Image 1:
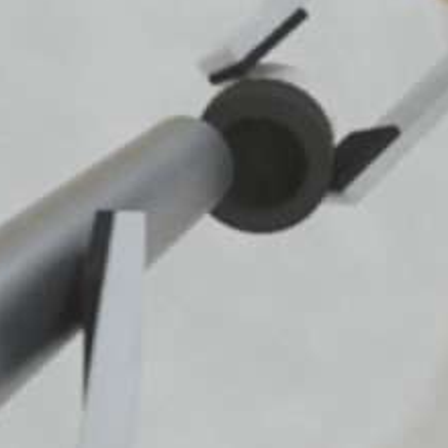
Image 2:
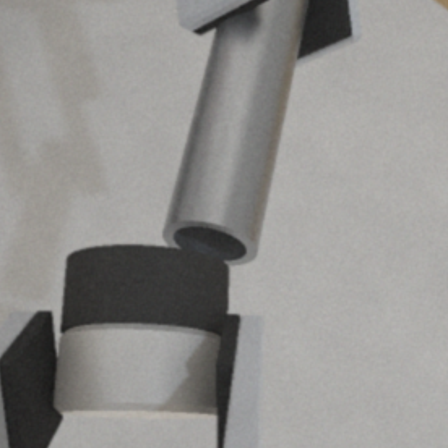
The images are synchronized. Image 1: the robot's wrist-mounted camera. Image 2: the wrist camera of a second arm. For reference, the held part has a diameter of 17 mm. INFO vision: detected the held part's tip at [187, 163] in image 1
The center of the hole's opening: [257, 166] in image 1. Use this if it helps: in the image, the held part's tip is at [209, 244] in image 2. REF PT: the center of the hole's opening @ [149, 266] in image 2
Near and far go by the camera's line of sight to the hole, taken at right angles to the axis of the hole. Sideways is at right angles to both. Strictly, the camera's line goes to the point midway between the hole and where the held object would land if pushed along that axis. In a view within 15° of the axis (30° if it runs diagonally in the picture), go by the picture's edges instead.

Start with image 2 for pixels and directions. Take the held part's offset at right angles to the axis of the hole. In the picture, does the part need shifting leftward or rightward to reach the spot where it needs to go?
It needs shifting leftward.
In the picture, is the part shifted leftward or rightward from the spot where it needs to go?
It's shifted rightward.
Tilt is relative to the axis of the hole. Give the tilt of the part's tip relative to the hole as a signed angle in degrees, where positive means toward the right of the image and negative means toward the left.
-10°
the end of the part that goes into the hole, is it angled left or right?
left
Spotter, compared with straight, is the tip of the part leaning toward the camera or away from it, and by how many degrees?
Toward the camera, 9°
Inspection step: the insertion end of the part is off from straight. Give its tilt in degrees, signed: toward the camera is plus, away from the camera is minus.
9°
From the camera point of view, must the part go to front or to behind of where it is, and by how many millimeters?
To front, 6.1 mm
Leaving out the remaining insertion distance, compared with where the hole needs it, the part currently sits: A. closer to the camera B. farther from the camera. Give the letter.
B
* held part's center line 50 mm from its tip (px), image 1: [26, 289]
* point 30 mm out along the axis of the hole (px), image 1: [234, 236]
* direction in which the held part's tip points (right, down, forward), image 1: [0.38, -0.32, 0.87]
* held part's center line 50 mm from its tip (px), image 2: [260, 25]
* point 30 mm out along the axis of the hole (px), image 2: [159, 98]
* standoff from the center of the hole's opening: 6.1 mm
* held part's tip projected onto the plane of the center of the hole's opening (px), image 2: [208, 278]
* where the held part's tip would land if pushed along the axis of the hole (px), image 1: [193, 151]
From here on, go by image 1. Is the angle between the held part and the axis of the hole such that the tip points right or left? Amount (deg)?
right, 12 degrees
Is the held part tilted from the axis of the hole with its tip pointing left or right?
right
